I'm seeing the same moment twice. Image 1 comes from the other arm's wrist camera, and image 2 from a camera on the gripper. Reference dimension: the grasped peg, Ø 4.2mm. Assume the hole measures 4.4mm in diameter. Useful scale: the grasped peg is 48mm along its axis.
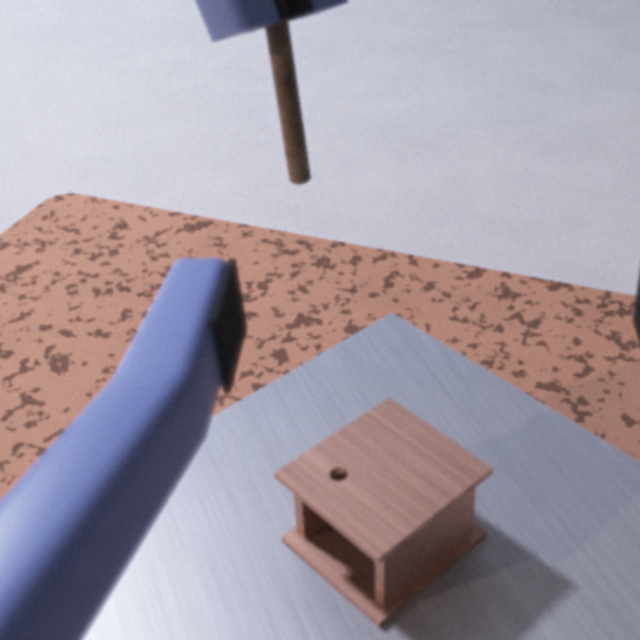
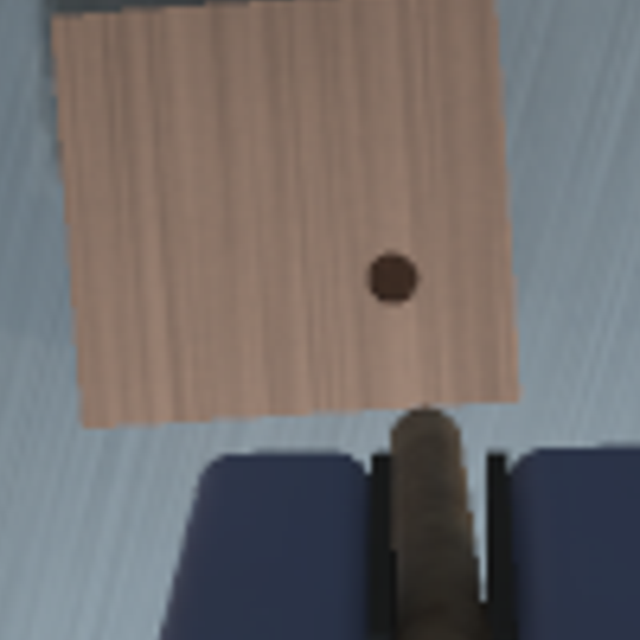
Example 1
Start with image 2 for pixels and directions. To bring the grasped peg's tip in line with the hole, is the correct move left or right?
left

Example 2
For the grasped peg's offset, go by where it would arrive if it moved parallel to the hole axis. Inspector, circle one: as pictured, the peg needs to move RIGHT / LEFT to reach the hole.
Left

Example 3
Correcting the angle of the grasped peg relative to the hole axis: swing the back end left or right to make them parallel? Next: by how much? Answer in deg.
1.4° left

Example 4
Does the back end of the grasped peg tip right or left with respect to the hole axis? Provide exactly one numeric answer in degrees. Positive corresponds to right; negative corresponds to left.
+1.4

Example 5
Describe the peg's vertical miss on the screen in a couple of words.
Too far down

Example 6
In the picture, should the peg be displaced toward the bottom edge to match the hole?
No

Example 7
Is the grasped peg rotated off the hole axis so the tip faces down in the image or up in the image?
up
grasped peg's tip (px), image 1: [300, 181]
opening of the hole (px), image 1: [338, 474]
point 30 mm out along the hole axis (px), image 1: [333, 376]
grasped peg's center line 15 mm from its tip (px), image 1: [288, 104]
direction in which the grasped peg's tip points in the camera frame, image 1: [0.07, 0.84, 0.53]
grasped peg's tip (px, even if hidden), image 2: [425, 440]
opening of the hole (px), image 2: [392, 278]
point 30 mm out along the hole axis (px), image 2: [386, 309]
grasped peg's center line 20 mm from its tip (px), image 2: [433, 534]
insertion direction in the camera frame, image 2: [0.02, -0.20, 0.98]
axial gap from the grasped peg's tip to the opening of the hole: 77 mm
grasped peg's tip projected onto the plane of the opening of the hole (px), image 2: [427, 319]
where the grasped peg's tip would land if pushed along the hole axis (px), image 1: [319, 472]

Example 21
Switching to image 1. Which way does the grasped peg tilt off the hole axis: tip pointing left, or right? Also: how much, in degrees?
4.5° right

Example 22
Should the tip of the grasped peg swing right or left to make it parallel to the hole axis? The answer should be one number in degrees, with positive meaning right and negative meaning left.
-4.5
